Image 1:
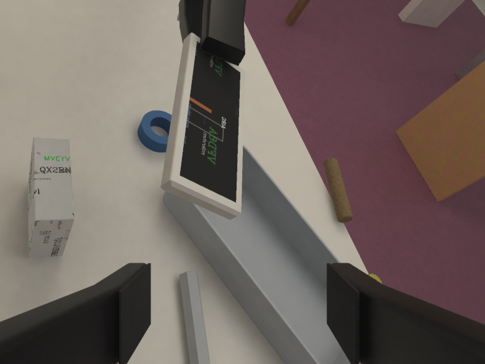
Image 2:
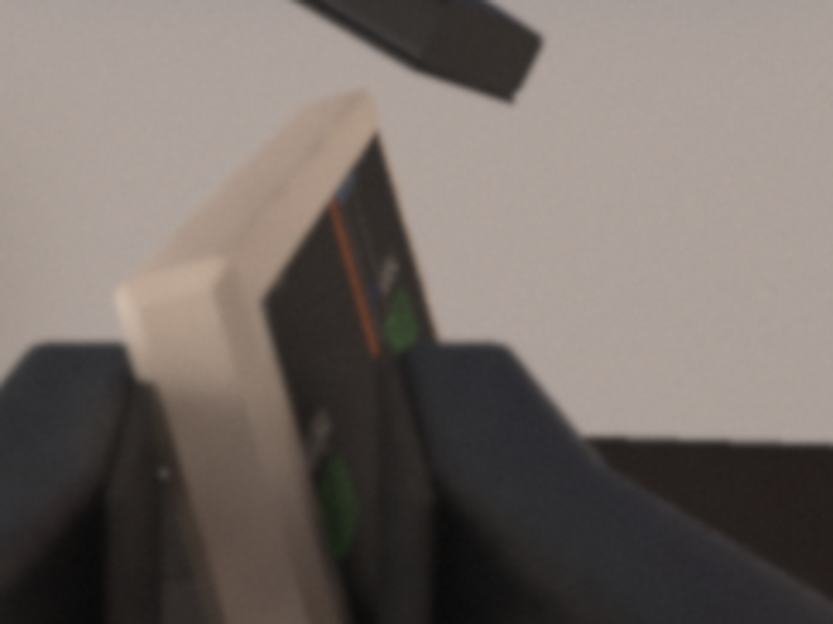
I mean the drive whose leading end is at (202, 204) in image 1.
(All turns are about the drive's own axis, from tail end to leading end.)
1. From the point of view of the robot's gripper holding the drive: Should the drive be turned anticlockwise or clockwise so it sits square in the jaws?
Clockwise
